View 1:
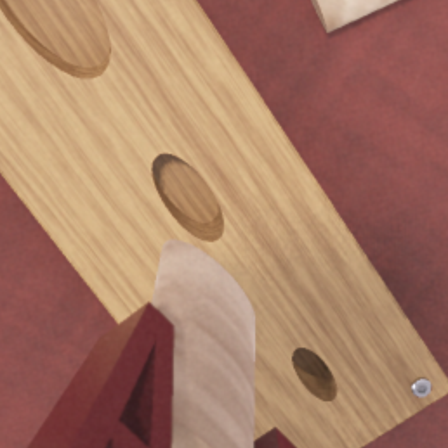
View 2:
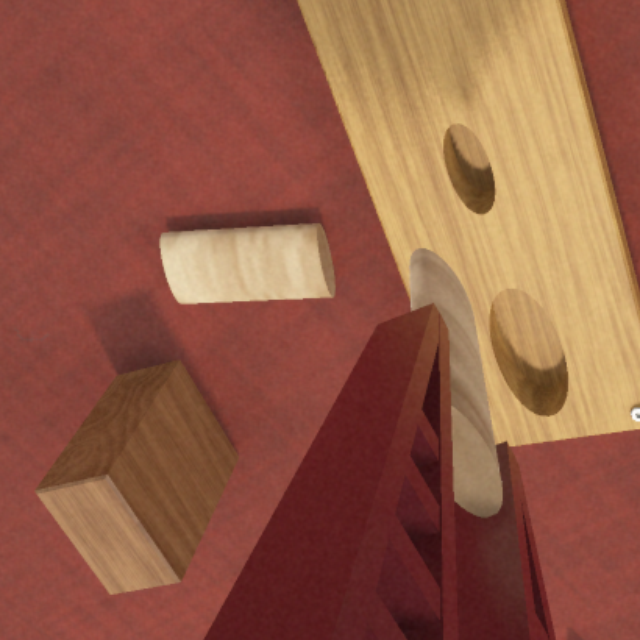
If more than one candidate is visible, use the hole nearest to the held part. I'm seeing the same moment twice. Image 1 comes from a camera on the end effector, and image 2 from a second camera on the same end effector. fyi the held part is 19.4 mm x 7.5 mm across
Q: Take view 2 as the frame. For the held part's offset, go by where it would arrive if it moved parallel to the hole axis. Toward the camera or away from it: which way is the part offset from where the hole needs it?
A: Away
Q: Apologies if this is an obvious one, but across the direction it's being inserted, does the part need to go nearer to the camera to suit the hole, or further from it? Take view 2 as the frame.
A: nearer
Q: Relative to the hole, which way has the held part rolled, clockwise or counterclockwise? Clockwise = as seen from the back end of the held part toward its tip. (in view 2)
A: counterclockwise
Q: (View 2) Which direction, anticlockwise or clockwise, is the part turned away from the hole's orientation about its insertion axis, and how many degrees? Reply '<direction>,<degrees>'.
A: anticlockwise,7
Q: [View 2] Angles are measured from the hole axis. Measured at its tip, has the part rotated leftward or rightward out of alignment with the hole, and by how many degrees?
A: Leftward, 10°
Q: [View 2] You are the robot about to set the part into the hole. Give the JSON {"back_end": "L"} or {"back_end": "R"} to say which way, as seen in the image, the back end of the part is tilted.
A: {"back_end": "R"}
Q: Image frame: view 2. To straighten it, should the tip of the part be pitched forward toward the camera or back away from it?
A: The tip should be pitched forward toward the camera.
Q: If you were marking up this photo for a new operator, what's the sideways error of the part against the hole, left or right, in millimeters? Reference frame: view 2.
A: Right, 0.8 mm
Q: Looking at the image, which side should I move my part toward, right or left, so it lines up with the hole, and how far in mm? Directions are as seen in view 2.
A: Left, 0.8 mm
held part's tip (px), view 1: (209, 286)
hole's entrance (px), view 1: (188, 198)
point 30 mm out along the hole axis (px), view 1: (205, 261)
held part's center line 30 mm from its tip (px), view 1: (196, 423)
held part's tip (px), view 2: (442, 297)
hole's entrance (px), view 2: (469, 170)
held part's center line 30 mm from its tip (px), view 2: (455, 418)
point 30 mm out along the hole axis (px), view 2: (450, 248)
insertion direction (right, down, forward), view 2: [0.13, -0.43, 0.89]
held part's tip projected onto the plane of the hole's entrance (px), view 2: (471, 177)
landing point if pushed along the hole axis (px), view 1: (183, 191)
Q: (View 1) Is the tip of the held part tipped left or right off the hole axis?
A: right
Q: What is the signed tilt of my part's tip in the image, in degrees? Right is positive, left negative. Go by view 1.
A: 11°
